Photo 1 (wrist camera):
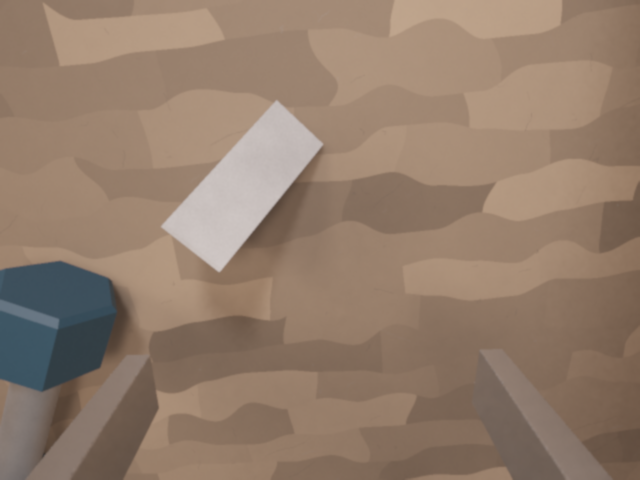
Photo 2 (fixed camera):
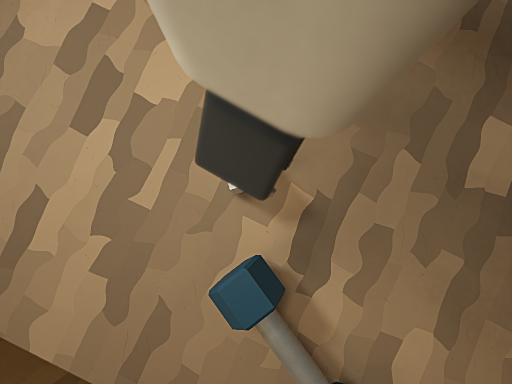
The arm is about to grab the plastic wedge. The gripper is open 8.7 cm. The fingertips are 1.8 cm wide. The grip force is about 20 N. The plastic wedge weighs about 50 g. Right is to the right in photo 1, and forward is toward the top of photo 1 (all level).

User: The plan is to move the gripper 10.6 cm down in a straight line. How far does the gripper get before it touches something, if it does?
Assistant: About 7.5 cm
